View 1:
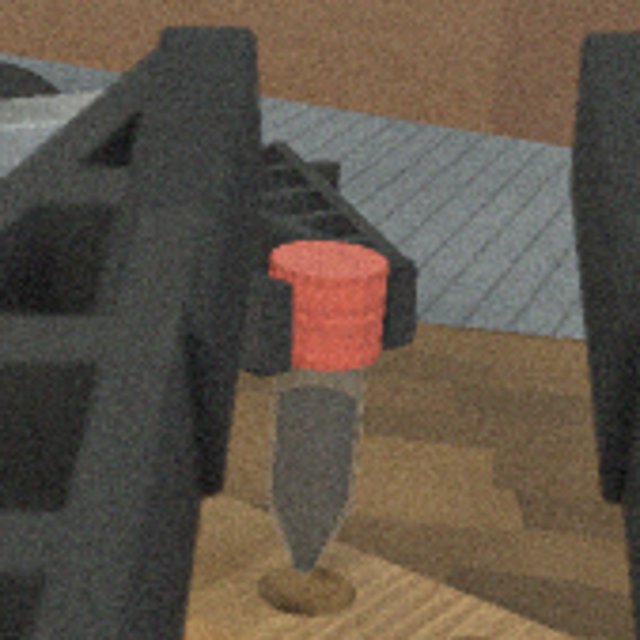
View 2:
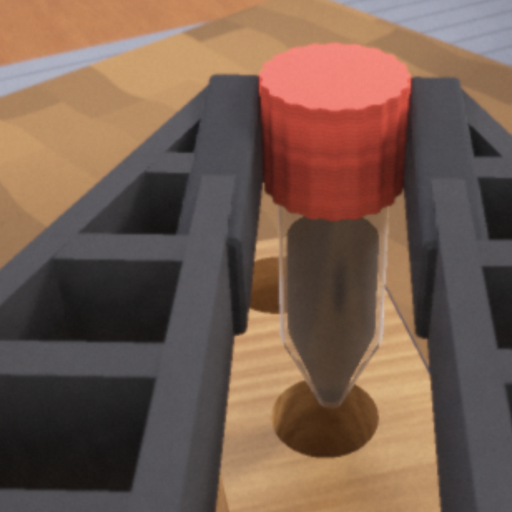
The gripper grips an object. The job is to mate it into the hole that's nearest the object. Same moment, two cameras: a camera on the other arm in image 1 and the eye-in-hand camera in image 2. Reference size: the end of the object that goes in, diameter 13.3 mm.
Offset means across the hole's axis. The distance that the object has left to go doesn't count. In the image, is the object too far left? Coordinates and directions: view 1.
Yes

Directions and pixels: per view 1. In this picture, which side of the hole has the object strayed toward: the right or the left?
It has strayed toward the left.
